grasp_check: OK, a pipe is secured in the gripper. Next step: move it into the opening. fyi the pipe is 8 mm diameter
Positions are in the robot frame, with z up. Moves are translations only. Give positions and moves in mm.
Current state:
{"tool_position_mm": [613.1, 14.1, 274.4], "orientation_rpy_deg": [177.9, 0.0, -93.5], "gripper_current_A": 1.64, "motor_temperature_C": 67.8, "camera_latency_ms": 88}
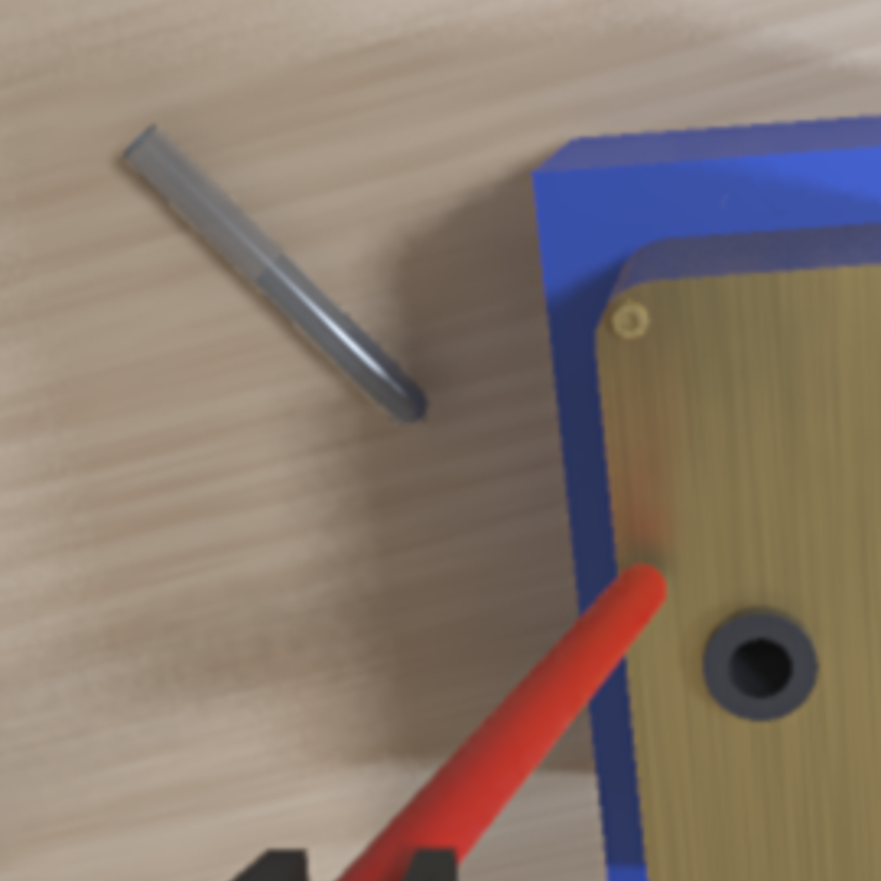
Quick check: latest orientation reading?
[177.9, 0.0, -93.5]
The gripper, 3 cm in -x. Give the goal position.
[583.1, 14.1, 274.4]
